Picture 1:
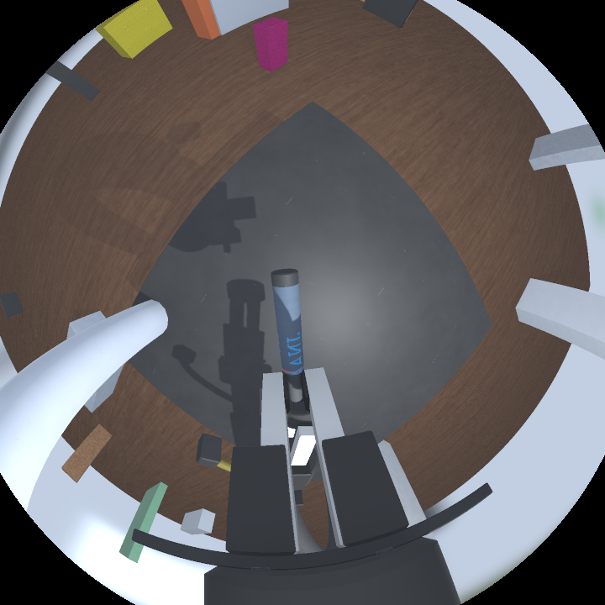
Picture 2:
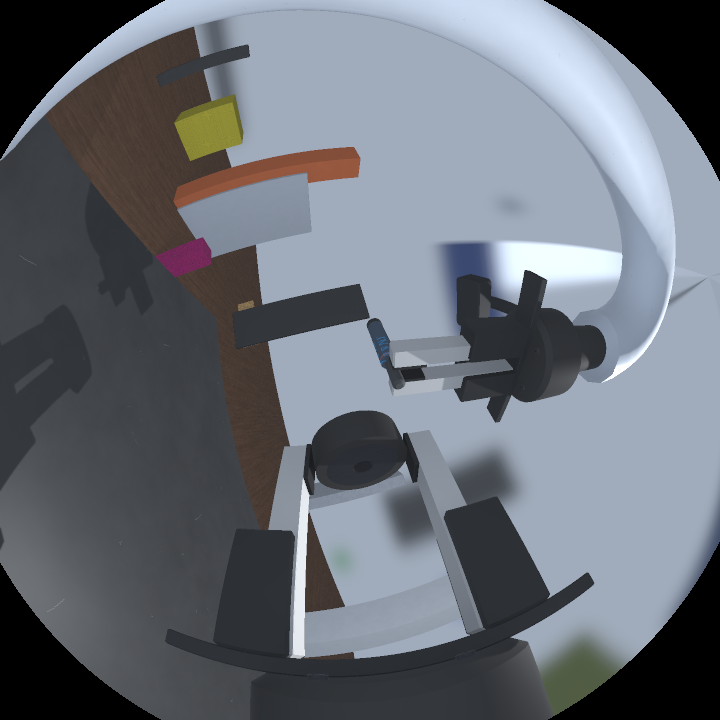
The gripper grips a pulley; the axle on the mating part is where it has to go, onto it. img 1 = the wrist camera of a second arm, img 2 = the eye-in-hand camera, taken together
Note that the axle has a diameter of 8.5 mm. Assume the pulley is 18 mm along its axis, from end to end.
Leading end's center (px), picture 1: [301, 397]
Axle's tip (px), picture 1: [296, 399]
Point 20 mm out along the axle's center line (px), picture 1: [298, 417]
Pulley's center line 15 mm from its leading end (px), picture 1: [302, 409]
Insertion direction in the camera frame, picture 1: [-0.06, -0.94, -0.34]
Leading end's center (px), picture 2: [354, 440]
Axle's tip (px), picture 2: [399, 386]
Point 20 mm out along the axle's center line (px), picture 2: [408, 408]
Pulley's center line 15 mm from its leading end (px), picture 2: [361, 462]
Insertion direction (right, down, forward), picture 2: [-0.13, -0.57, 0.81]
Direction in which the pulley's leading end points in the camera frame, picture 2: [-0.24, -0.54, 0.81]
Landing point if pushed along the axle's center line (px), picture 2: [348, 400]
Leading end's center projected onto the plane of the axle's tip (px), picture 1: [299, 369]
